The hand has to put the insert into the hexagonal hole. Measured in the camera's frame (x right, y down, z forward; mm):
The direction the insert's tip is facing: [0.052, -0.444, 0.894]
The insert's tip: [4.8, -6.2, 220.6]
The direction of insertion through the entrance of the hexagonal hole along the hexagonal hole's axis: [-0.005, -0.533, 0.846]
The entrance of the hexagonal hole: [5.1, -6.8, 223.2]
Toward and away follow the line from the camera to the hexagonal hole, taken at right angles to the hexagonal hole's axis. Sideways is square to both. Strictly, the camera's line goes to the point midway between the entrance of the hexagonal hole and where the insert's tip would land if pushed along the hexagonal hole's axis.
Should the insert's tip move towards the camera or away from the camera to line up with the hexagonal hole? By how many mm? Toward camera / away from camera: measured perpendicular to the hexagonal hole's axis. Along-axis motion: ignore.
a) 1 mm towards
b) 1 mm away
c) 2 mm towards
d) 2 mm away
b

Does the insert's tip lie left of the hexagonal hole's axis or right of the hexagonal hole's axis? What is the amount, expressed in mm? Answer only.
0 mm

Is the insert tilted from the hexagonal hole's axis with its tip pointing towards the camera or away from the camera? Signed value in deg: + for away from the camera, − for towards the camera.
6

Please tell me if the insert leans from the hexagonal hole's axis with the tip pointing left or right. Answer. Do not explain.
right
